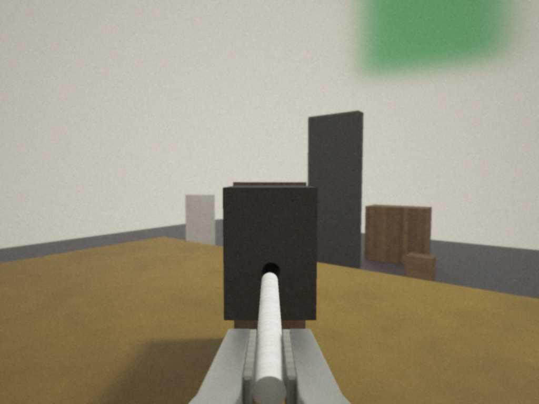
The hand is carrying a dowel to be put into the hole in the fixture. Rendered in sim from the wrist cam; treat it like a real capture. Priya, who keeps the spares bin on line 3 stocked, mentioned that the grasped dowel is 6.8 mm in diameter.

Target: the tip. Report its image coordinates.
(269, 280)
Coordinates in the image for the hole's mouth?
(271, 272)
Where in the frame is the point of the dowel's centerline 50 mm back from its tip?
(269, 337)
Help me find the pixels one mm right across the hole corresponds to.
2.2
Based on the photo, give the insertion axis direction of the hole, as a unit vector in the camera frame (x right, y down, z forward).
[0.00, -0.07, 1.00]
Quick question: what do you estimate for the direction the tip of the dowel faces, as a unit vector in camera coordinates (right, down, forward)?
[0.00, -0.07, 1.00]
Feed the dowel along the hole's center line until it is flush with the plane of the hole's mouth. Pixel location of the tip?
(269, 273)
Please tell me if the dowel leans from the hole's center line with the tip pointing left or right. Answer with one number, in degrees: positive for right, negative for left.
0
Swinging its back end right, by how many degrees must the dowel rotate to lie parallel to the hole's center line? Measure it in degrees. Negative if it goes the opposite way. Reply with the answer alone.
0
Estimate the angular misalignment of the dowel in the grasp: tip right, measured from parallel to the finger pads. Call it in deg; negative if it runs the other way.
0
